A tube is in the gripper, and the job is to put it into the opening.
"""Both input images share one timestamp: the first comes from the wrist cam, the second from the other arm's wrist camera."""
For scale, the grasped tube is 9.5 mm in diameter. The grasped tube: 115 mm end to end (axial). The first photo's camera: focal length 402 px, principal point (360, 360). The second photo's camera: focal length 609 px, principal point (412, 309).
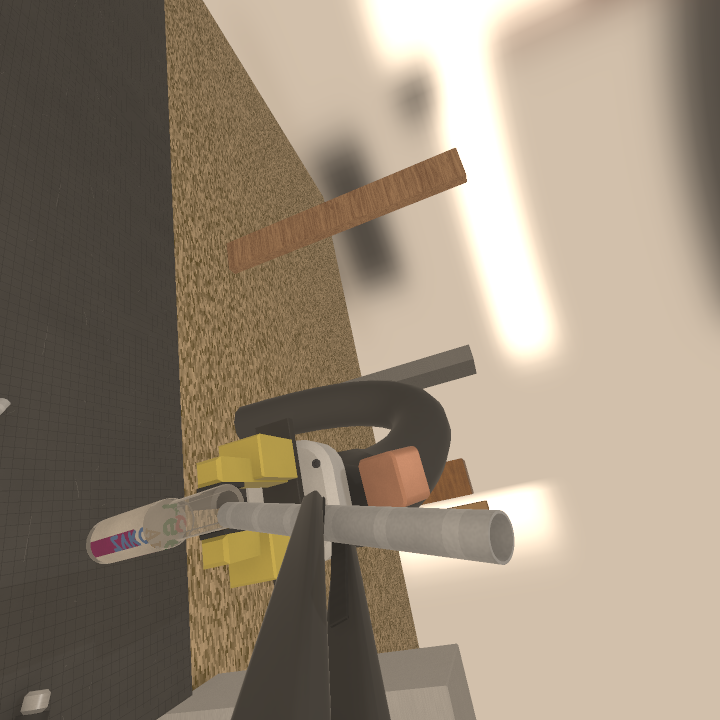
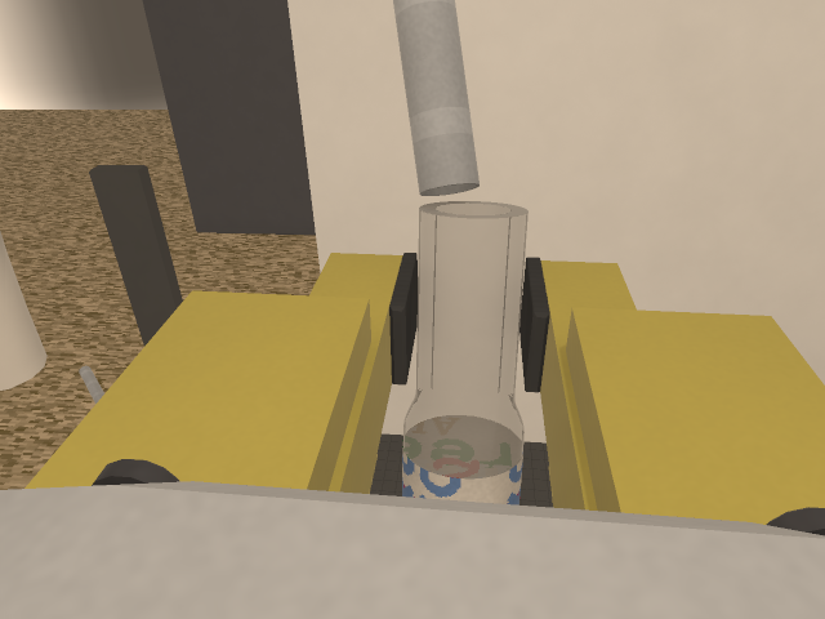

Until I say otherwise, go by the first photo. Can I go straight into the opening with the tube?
Not yet. Tilt the tube's rear end 8° up in the image and 17° away from the camera, pivoting on its leading end. Move the tube 4 mm up in the image and 3 mm away from the camera. Then slide it straight in.
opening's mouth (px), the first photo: (228, 505)
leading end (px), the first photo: (228, 514)
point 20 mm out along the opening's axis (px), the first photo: (264, 494)
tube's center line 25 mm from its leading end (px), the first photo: (261, 517)
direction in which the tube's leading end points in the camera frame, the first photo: [-0.67, 0.23, 0.70]
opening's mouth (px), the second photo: (473, 209)
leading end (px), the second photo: (449, 189)
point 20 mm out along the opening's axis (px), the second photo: (479, 69)
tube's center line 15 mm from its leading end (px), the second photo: (436, 93)
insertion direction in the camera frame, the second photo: [-0.01, 0.95, 0.32]
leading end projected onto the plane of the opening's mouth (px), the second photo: (449, 206)
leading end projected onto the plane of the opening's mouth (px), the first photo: (224, 515)
